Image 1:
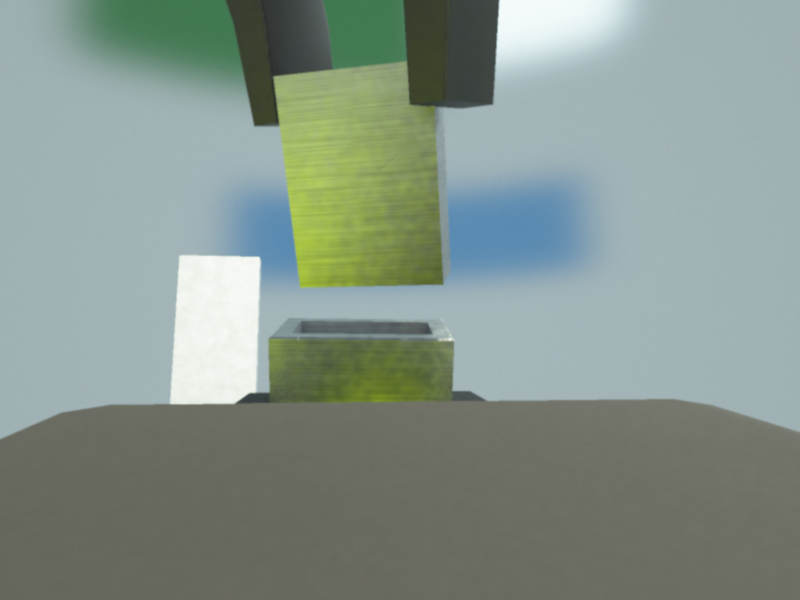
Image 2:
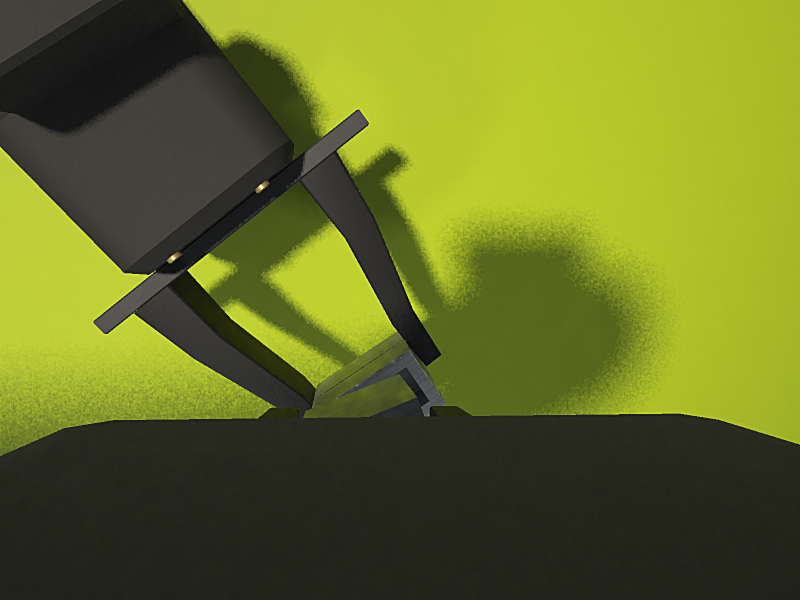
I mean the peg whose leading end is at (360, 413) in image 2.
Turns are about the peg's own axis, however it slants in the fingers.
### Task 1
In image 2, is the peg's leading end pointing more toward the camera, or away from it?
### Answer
away
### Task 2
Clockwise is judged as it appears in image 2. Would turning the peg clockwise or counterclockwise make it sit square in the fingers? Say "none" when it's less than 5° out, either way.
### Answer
clockwise
